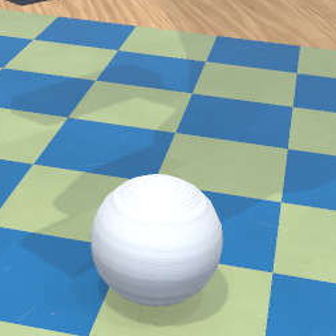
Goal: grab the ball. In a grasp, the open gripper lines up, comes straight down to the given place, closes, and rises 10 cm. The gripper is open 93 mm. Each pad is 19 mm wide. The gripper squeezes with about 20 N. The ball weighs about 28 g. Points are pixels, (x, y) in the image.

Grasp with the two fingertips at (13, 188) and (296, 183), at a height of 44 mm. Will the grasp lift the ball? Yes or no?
No
